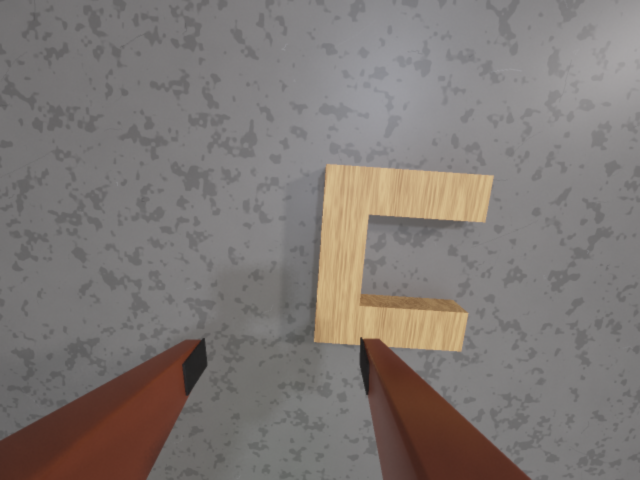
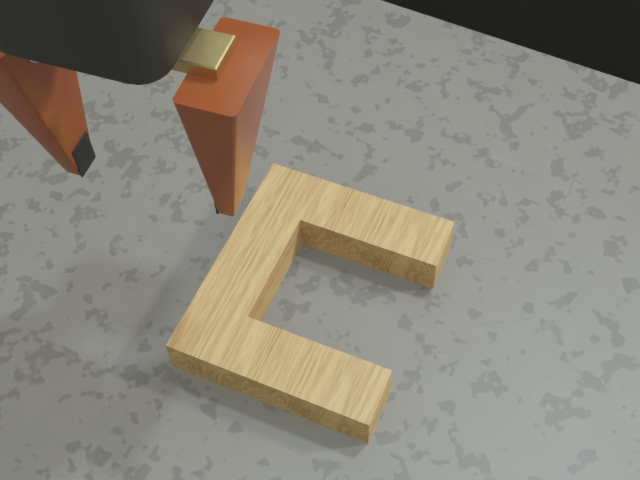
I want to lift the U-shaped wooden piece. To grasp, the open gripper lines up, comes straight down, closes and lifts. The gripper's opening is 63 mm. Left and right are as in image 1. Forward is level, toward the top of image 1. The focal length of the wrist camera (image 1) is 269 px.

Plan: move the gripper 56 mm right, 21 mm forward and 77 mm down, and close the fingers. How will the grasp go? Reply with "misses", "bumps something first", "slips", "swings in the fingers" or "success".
bumps something first
